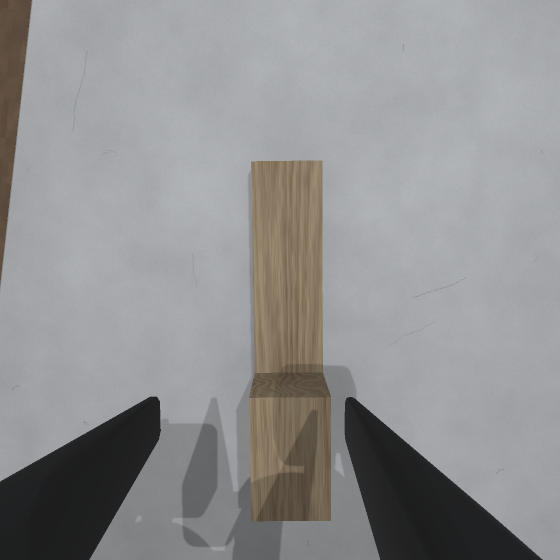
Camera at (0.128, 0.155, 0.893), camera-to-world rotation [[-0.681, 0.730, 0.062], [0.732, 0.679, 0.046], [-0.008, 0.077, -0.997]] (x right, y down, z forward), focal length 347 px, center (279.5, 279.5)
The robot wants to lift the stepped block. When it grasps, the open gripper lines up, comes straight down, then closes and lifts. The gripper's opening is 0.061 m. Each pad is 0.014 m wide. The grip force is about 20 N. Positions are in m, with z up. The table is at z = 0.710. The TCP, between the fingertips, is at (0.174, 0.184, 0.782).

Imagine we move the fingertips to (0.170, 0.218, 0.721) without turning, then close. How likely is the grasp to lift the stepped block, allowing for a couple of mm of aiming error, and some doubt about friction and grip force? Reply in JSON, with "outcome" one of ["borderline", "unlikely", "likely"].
{"outcome": "borderline"}

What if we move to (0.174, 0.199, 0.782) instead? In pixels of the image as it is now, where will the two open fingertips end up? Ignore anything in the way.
(192, 445) and (376, 446)

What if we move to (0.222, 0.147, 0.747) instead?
(52, 398) and (192, 399)

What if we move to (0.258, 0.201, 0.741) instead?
(99, 526) and (230, 527)

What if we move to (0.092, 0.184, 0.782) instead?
(330, 234) and (524, 234)

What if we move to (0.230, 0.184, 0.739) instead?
(114, 457) and (245, 457)

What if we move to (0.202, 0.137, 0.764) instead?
(37, 363) and (197, 364)

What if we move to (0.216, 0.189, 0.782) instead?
(91, 512) and (270, 513)
